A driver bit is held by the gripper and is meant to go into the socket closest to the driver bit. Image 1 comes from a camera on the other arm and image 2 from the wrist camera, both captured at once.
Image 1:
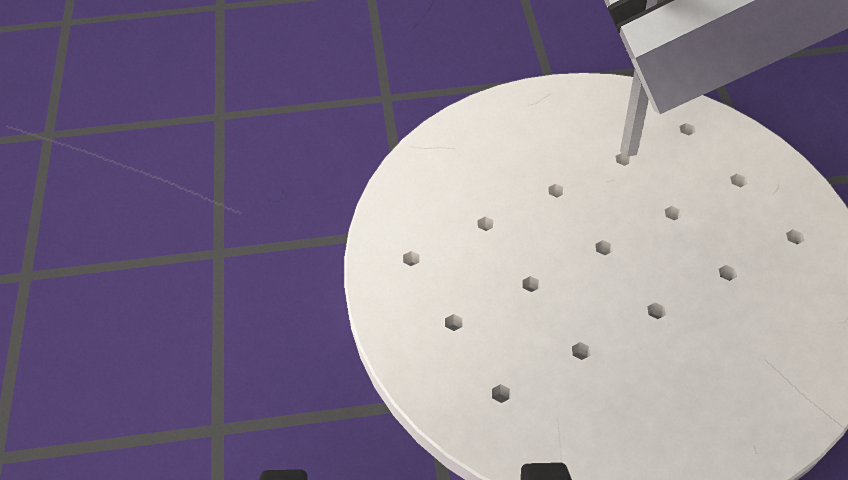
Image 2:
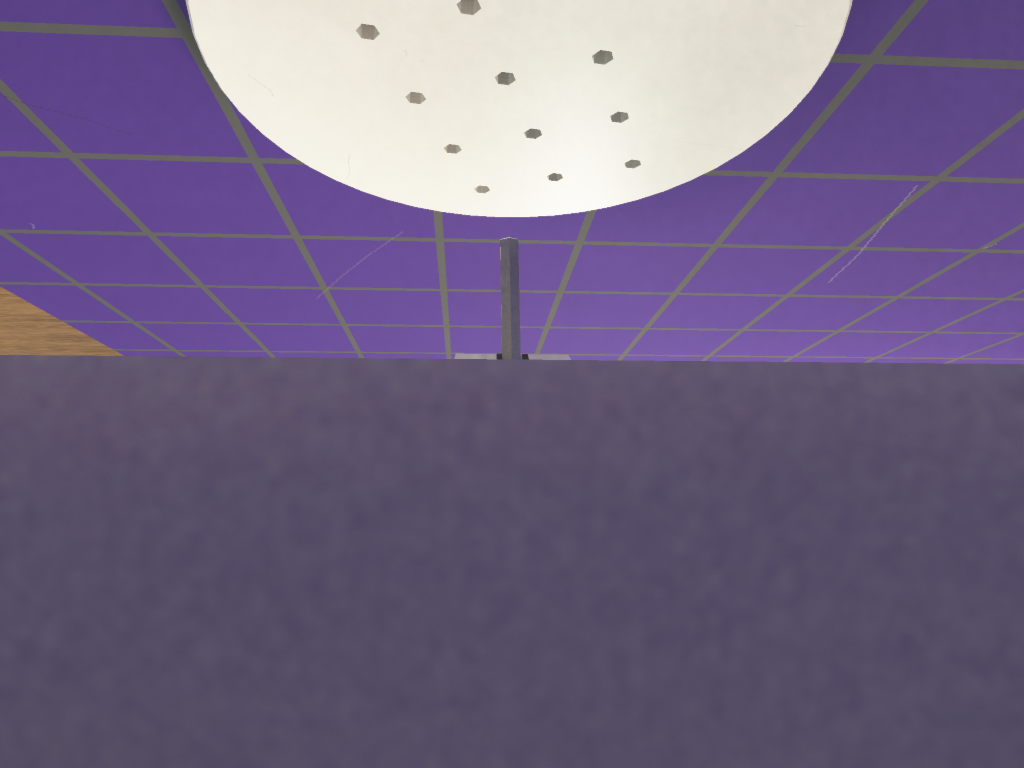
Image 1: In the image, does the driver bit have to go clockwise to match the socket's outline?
No.
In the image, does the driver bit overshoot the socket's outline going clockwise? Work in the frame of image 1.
Yes.
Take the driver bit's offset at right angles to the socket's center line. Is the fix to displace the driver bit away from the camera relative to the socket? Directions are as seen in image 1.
Yes
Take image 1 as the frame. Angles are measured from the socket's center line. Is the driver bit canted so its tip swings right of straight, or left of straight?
Right
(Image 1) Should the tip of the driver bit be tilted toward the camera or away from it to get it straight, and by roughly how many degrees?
Toward the camera, 2°
